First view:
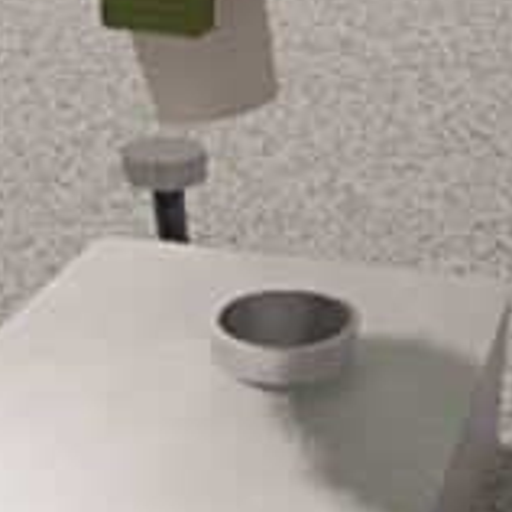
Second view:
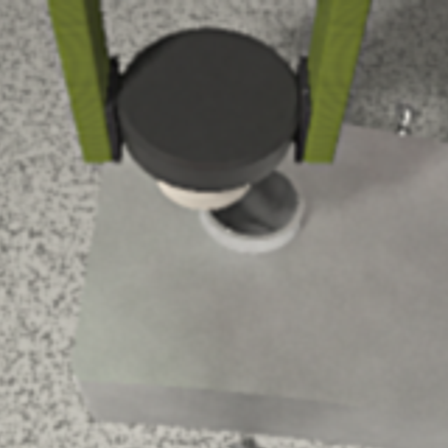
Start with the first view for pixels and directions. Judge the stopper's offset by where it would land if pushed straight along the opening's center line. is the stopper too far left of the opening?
yes
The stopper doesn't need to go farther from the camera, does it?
No, it doesn't.
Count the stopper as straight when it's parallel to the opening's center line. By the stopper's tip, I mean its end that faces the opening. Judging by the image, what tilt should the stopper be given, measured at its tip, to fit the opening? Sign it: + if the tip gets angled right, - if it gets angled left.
-10°
